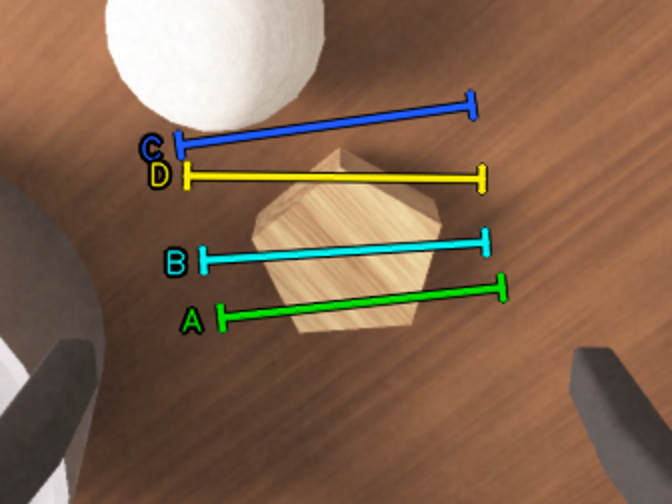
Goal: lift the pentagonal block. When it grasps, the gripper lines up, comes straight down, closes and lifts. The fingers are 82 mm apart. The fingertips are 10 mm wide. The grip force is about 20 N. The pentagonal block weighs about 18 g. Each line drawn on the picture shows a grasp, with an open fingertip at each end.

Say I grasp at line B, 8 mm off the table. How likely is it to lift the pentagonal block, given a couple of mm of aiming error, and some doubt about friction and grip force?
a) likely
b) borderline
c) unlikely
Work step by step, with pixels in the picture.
Open fingertips: (203, 260) and (485, 242)
Way in: clear.
The fingers overlap it by 10 mm from their tips.
Width at the pads: 47 mm
Once gripped, the pads press on it about 20° from head-on.
Weight: about 18 g
Center of mass: (348, 246), 2 mm horizontally from the middle of where it's gripped
The pads can hold that.
Answer: a
